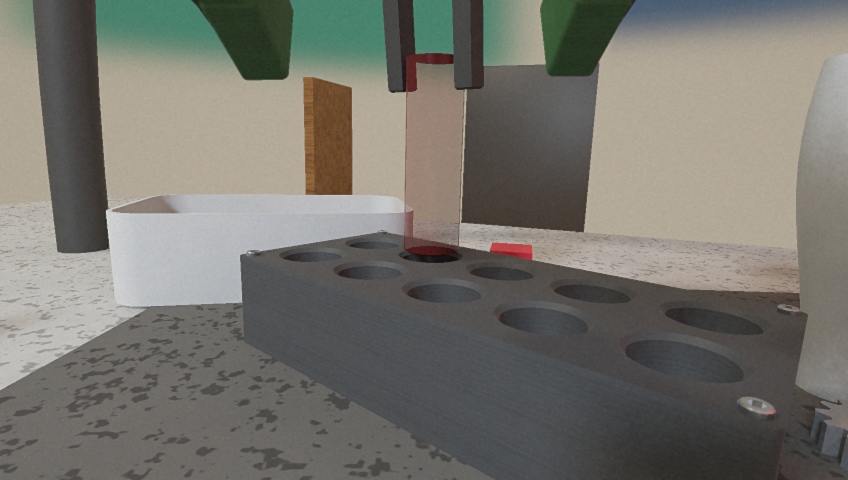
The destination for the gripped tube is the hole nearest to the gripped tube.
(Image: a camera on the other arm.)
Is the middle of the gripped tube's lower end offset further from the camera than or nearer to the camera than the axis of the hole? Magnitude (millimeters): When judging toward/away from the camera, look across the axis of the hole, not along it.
Hard to tell from this view: probably between 9 mm nearer and 1 mm further. A closer look or another angle would help.
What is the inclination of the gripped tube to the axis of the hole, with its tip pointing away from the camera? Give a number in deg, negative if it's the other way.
0
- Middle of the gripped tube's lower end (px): (431, 250)
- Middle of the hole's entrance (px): (430, 255)
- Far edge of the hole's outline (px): (431, 249)
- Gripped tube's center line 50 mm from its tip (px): (433, 149)
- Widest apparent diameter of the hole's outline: 56 px
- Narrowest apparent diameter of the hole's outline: 13 px
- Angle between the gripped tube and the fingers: 8°
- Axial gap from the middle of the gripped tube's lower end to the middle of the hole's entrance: 2 mm
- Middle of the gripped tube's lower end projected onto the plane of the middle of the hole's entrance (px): (431, 255)
